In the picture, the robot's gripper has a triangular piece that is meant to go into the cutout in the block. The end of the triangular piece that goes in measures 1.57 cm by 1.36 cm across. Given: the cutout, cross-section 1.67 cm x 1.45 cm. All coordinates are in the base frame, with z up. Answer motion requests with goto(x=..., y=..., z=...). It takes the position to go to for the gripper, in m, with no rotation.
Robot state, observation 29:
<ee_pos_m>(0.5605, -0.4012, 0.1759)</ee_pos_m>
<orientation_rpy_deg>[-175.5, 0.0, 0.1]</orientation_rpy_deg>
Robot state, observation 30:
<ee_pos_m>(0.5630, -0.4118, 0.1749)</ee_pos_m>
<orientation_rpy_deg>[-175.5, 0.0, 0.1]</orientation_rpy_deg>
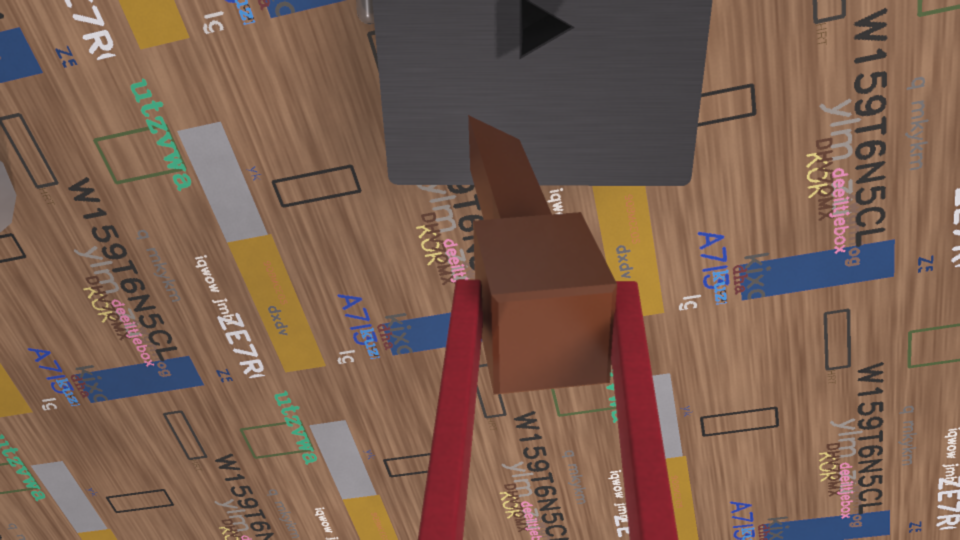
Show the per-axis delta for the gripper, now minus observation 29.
(0.0025, -0.0106, -0.0010)
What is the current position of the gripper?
(0.5630, -0.4118, 0.1749)
